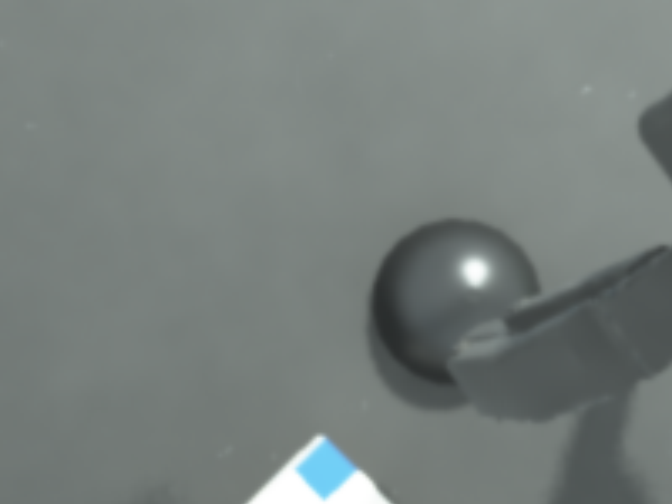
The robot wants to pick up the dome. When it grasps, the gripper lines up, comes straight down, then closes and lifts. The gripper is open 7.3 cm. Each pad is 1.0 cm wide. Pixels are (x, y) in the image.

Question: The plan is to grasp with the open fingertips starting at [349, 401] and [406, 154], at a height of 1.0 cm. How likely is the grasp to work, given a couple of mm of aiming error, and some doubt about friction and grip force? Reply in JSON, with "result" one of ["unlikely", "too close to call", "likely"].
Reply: {"result": "unlikely"}
